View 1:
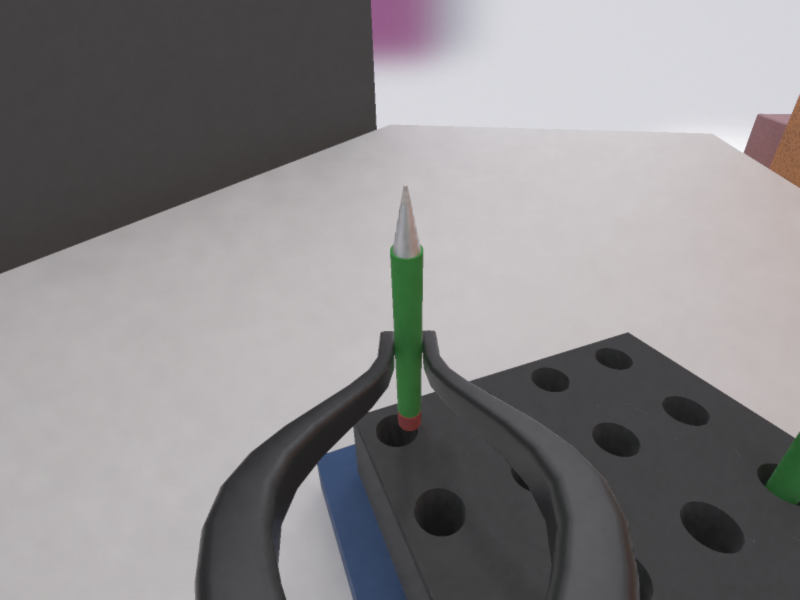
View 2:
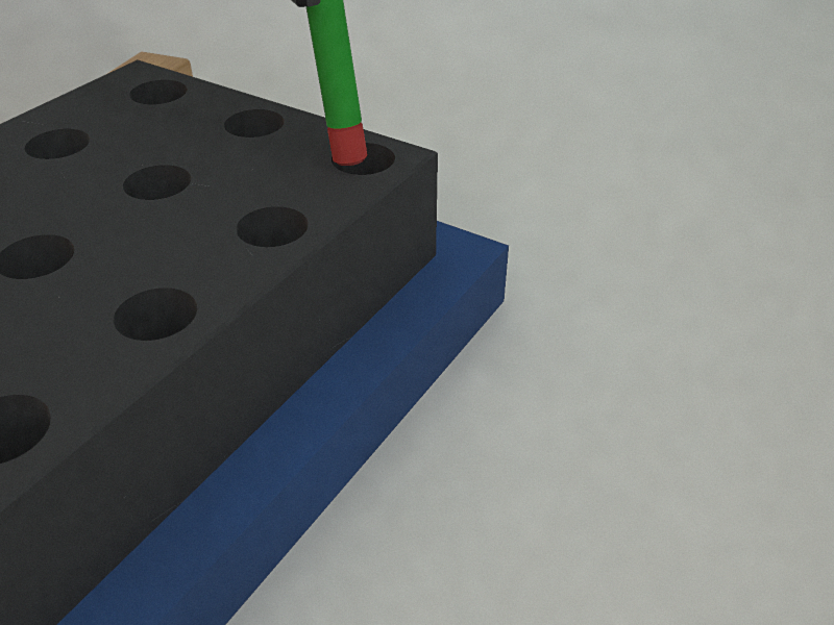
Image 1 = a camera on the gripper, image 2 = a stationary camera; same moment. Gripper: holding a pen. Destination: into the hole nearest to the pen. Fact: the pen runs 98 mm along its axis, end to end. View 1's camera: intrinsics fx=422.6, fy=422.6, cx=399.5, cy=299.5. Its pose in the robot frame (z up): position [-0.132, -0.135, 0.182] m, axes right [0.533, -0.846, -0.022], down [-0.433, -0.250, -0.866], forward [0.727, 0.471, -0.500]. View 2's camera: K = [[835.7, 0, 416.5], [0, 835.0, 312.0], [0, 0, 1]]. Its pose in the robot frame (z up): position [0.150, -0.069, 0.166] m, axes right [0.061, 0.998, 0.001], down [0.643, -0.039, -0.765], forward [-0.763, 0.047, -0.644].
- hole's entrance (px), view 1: [396, 430]
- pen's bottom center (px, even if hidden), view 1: [409, 422]
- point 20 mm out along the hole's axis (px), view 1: [395, 390]
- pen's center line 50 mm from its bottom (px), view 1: [408, 331]
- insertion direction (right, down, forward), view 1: [0.02, 0.87, 0.50]
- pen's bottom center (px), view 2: [350, 160]
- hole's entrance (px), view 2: [363, 158]
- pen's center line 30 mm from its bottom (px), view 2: [330, 37]
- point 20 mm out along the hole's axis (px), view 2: [359, 84]
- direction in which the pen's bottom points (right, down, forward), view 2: [0.12, 0.86, 0.50]
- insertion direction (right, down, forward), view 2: [0.00, 0.76, 0.64]
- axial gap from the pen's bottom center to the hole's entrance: 1.9 mm
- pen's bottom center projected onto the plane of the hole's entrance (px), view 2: [351, 167]
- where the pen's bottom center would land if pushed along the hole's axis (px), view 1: [409, 425]
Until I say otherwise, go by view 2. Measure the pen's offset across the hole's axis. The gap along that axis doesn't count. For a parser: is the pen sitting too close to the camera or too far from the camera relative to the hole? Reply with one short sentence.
It is too close to the camera.
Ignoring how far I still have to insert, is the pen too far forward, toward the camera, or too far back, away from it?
It's too far forward.
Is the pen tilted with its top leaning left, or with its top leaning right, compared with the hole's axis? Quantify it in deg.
left, 6.0°
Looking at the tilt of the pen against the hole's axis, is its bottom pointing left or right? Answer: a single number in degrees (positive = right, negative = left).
6.0
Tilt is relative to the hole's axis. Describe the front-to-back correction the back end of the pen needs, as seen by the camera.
Leaning toward the camera
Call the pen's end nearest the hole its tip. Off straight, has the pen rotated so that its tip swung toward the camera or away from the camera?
Toward the camera
